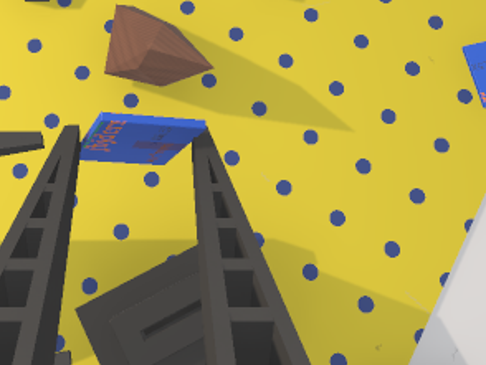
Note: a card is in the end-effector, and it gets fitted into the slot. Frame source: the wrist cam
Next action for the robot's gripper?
Swing the card's tail end 16° left and 7° down in the image, pivoting on its leading end. Roll it 27° counterclockwise, as seen from its tail end. Shift the card 16.7 mm right and 40.0 mm down in the image. Then guide it straight in.
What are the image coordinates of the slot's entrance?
[181, 315]
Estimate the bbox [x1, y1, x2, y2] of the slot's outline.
[141, 290, 222, 340]
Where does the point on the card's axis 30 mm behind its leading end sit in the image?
[152, 123]
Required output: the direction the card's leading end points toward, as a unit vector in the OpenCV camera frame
[-0.28, 0.37, 0.88]
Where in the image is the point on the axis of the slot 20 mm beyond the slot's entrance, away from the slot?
[184, 320]
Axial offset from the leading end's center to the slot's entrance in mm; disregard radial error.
Unclear from nearly end-on: probably 8 to 29 mm. A look from the side would help.
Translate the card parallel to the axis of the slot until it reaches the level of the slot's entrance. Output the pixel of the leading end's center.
[123, 171]
